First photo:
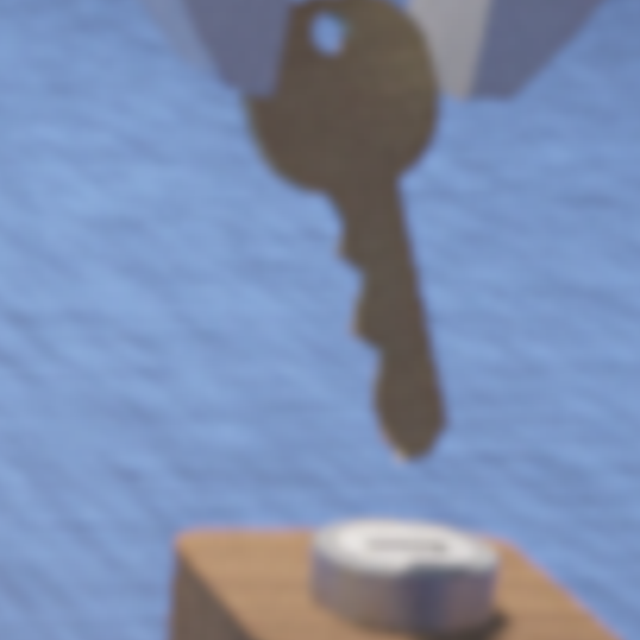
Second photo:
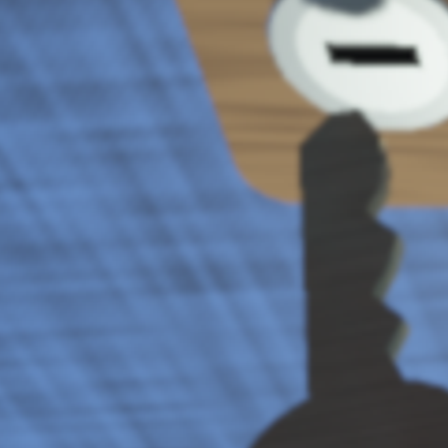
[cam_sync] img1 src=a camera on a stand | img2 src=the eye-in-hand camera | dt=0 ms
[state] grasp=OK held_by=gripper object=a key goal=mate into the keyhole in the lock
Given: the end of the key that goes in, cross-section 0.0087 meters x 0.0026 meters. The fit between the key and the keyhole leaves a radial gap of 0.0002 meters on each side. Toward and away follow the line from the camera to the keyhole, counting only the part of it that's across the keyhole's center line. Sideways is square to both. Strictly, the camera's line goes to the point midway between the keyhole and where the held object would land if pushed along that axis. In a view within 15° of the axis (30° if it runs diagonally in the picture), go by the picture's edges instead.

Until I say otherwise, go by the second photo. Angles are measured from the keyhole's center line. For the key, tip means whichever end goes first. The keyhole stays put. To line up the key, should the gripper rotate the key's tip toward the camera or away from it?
Rotate the tip 7° away from the camera.

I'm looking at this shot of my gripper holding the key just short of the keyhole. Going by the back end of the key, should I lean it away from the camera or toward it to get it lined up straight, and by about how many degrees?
Toward the camera, 7°

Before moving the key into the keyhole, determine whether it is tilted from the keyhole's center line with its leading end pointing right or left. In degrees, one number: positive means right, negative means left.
-19

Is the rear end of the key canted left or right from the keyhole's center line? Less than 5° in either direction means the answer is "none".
Right
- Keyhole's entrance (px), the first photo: (406,545)
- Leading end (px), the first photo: (415,460)
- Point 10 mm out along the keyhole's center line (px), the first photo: (415,455)
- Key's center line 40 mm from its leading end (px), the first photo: (339,89)
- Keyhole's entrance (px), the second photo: (373,54)
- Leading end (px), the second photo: (348,117)
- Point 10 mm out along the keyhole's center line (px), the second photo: (347,121)
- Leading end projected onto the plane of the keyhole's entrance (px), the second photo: (373,55)
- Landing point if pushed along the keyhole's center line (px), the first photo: (406,545)
